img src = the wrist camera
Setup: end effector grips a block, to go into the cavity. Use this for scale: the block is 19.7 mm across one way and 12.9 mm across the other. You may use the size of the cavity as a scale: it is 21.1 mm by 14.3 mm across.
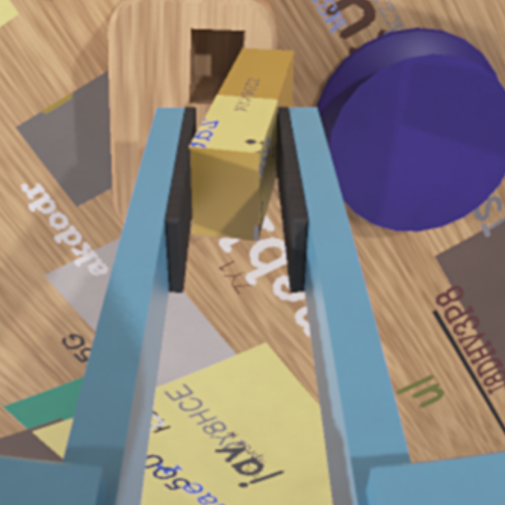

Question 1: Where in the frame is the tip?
(267, 85)
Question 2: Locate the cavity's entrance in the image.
(216, 67)
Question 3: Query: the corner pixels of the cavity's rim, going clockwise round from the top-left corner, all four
(190, 28), (245, 30), (242, 105), (189, 103)
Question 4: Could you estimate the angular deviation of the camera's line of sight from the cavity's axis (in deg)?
20°
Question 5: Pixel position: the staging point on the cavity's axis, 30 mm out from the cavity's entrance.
(213, 112)
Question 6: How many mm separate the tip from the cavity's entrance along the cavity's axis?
5.7 mm
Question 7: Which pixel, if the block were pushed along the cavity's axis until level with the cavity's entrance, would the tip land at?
(267, 77)
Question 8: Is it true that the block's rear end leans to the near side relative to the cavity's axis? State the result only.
no
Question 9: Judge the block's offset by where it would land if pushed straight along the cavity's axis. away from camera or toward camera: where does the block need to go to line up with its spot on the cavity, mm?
toward camera, 3.1 mm
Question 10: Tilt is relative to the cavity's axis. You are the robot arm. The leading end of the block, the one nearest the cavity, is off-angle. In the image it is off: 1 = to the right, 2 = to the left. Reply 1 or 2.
1
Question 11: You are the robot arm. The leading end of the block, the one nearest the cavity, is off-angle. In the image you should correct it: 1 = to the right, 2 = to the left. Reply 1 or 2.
2
